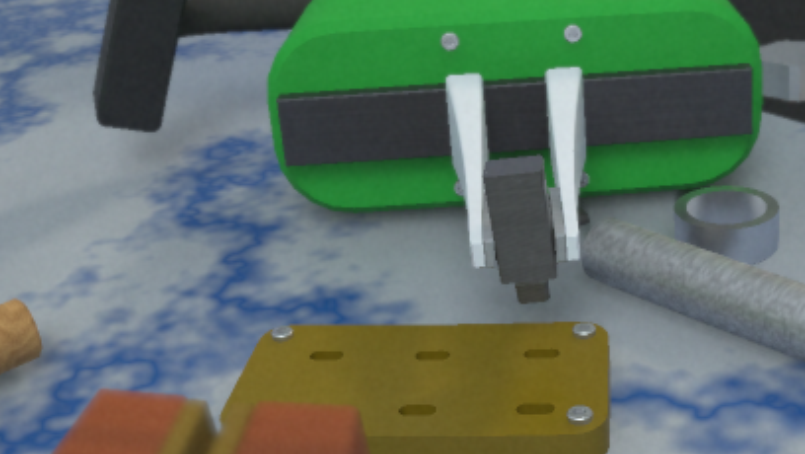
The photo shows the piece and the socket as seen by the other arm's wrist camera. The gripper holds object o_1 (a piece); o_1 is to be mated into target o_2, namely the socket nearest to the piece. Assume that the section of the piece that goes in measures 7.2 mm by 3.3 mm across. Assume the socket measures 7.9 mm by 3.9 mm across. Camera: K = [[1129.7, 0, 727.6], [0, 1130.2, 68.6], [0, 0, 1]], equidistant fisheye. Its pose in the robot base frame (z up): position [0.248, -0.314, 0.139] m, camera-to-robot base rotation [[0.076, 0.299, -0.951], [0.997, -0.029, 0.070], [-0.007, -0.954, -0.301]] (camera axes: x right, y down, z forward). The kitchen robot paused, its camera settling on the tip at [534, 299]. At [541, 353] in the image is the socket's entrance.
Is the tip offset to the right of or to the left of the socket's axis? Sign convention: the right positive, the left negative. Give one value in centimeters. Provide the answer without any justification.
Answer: -0.05
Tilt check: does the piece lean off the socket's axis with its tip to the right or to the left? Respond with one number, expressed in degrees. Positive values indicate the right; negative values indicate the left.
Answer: +4
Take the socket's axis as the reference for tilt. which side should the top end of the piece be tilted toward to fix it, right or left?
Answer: right
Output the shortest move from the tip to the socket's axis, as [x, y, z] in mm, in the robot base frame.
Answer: [2.8, 0.9, 0.0]
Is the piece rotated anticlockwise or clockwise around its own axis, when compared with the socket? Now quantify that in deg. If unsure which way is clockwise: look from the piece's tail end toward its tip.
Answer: Anticlockwise, 2°
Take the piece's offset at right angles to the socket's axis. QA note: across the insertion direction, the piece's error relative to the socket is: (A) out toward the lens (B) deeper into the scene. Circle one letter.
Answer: B
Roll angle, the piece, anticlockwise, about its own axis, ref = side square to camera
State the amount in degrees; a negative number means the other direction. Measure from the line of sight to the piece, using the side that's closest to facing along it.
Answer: -7
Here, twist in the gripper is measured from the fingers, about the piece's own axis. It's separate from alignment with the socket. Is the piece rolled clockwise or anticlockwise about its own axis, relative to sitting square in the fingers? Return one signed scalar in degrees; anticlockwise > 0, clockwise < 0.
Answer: -4
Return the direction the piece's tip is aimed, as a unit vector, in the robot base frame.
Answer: [0.00, 0.07, -1.00]
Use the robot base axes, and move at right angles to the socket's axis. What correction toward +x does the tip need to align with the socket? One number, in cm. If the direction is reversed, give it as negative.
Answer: +0.28
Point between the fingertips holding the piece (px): [525, 252]
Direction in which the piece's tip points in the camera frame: [0.07, 0.95, 0.30]
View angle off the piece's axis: 62°
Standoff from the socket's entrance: 1.22 cm
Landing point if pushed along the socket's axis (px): [538, 347]
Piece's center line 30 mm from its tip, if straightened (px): [523, 171]
